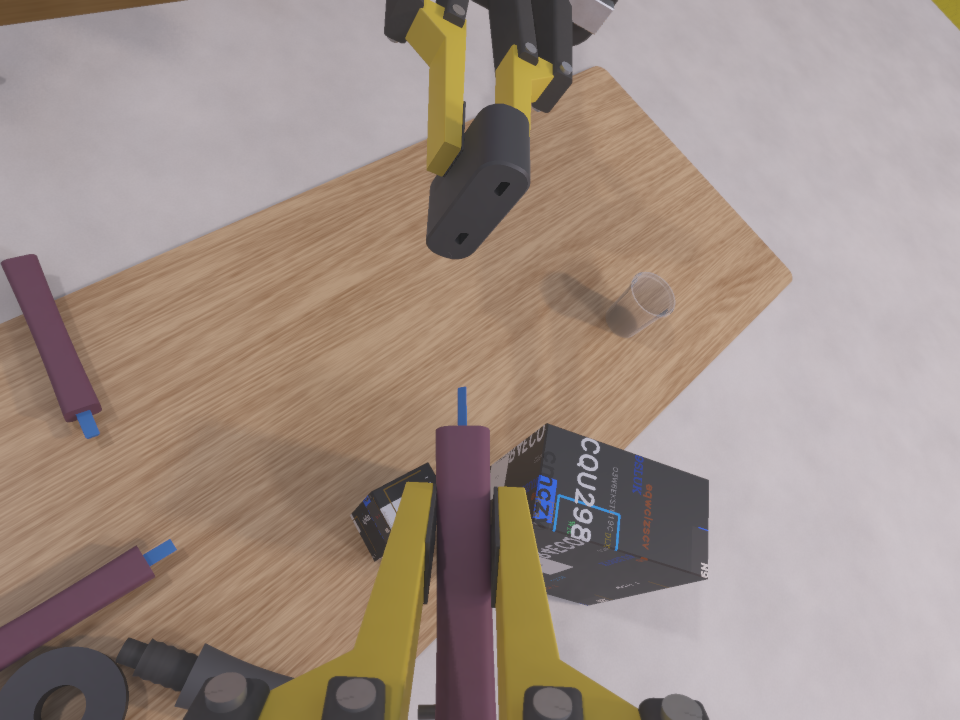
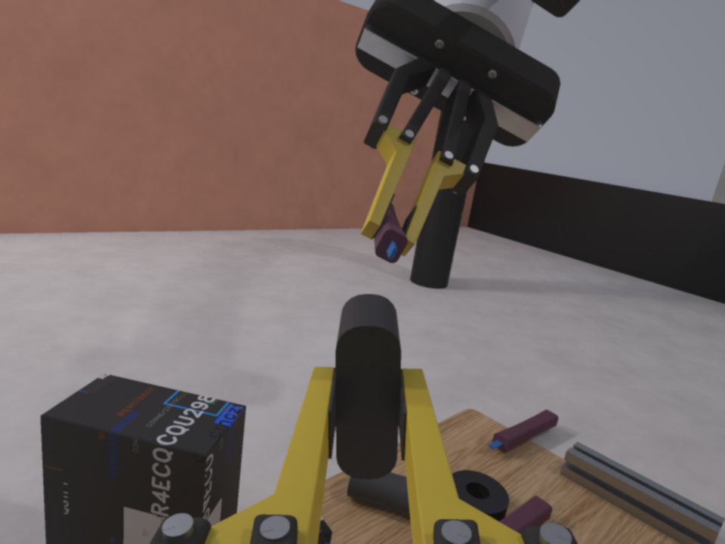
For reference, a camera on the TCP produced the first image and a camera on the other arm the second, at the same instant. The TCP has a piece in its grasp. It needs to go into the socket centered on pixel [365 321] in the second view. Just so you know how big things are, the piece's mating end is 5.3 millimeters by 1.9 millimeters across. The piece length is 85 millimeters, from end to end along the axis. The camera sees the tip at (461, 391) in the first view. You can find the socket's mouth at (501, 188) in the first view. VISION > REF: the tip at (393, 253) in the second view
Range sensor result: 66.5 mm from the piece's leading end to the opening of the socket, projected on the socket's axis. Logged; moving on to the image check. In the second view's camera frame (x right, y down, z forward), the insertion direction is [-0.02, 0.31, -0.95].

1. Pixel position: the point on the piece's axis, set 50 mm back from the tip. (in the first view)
(464, 635)

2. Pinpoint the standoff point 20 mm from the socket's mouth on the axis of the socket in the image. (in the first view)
(501, 245)

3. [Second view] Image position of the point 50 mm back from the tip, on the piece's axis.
(385, 225)

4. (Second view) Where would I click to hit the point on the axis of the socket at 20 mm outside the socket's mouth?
(366, 297)

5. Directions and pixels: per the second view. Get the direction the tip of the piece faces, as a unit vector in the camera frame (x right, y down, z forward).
[0.02, 0.33, -0.94]

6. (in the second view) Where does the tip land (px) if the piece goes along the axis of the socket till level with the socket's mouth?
(402, 316)

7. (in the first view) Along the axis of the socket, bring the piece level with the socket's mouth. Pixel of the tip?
(470, 170)

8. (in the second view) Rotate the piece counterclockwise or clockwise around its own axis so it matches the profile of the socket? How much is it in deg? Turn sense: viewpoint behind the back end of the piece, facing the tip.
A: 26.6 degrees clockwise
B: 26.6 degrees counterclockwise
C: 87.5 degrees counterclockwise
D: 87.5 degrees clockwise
A

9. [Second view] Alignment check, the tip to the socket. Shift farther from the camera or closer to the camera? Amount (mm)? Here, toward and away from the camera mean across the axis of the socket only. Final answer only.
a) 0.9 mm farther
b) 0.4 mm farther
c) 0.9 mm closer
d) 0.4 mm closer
a

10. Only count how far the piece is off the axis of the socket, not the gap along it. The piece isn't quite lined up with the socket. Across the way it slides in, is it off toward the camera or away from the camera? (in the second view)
toward

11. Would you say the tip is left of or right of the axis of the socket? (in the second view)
Right

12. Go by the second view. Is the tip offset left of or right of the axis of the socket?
Right

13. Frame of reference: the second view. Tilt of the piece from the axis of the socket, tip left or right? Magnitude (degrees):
Right, 2.3 degrees

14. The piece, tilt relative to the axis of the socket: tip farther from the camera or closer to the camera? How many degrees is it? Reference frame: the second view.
Farther, 1.0 degrees
